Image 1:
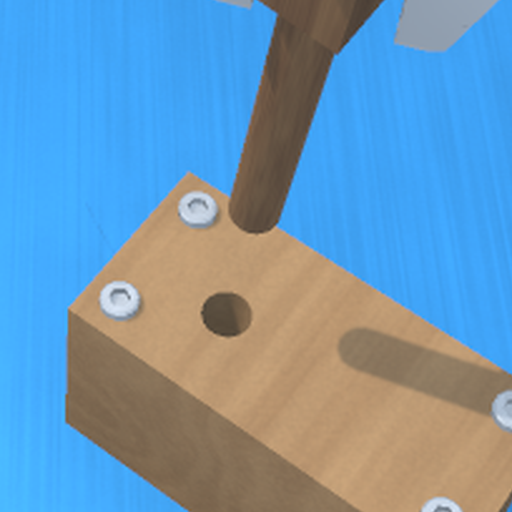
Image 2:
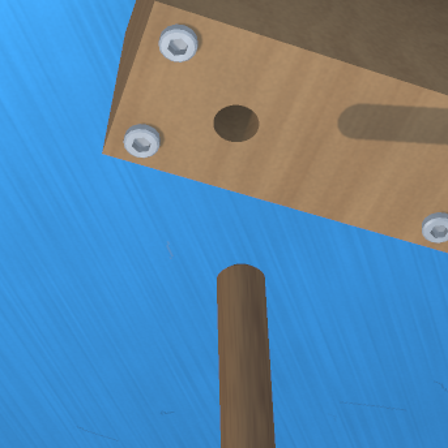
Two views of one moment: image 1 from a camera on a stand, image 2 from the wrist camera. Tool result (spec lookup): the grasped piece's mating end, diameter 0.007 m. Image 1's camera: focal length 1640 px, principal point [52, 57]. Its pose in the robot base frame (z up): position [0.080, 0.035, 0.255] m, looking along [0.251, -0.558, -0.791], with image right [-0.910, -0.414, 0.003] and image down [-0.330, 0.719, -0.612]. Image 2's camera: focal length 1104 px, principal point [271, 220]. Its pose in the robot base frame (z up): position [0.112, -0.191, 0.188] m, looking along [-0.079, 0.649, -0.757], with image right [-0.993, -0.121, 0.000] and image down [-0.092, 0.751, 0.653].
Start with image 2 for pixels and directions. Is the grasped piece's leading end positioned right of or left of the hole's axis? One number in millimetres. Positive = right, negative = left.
2
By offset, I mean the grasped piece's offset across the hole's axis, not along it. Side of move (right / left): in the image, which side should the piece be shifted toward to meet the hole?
Left
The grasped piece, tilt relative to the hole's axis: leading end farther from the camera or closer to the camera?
closer
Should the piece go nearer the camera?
Yes
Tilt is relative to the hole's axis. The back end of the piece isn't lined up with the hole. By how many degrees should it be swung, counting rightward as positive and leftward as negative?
-3.4°
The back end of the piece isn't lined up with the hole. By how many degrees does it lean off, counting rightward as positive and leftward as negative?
+3.4°
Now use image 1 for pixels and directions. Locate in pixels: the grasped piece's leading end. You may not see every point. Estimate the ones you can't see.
[253, 212]
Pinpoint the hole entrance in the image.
[226, 314]
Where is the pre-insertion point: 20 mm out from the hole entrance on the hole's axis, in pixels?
[239, 244]
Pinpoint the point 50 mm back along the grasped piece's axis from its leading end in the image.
[310, 21]
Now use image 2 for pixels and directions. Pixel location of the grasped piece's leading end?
[240, 274]
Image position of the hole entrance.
[236, 123]
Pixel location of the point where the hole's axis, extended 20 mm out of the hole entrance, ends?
[233, 201]
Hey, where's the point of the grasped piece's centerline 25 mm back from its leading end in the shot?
[247, 426]
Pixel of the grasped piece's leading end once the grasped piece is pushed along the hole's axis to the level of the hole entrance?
[244, 137]
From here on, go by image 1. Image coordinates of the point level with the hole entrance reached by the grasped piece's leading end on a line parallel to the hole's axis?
[231, 333]
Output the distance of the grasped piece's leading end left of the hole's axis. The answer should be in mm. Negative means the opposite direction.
-1
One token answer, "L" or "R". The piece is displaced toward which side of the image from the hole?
R
